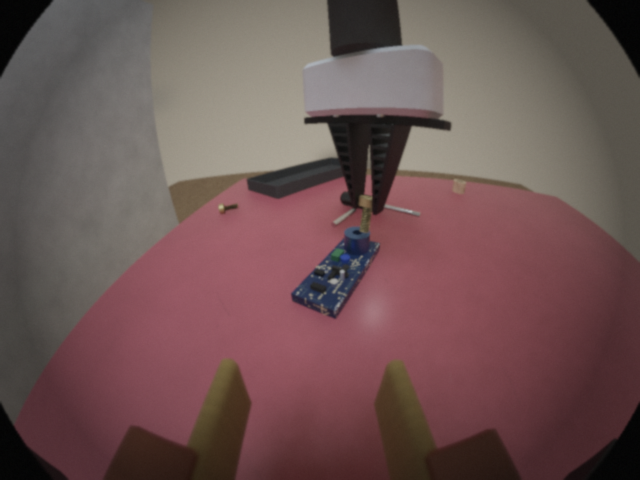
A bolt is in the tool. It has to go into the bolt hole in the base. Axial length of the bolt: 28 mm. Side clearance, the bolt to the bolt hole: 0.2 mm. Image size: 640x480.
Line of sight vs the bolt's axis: 75 deg
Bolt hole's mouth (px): (357, 232)
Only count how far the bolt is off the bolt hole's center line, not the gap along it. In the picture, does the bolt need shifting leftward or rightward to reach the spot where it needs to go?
It needs shifting leftward.
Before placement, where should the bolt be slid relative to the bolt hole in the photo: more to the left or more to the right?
It should be slid more to the left.
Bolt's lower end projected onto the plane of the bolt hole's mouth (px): (363, 234)
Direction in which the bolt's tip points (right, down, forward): [-0.10, 0.94, 0.33]
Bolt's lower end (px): (364, 231)
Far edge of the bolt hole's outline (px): (357, 230)
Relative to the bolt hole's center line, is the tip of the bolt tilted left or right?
Left
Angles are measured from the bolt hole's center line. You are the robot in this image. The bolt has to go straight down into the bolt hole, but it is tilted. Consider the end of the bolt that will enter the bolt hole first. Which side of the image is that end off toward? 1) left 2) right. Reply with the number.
1
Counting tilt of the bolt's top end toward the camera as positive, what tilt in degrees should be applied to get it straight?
13°
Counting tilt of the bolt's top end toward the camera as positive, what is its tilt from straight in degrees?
-13°
